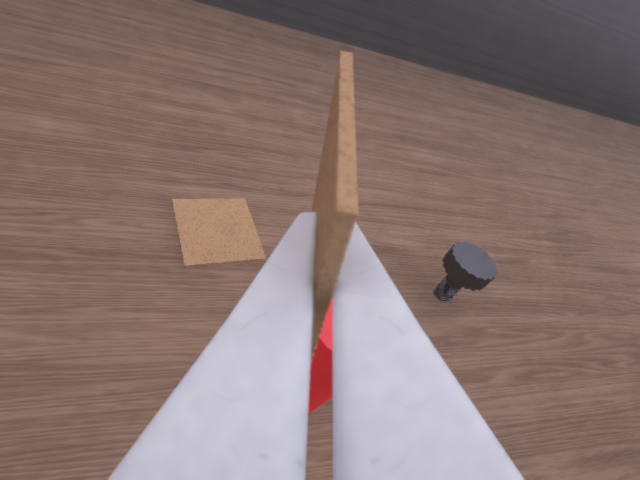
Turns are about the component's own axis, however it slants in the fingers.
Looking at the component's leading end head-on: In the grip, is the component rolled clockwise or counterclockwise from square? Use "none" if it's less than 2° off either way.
counterclockwise
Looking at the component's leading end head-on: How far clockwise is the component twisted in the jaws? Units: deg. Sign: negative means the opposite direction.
-8.3
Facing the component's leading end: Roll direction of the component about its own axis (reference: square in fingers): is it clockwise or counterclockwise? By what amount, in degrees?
counterclockwise, 8.3°
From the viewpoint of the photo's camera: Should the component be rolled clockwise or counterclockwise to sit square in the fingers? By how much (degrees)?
counterclockwise, 8.3°
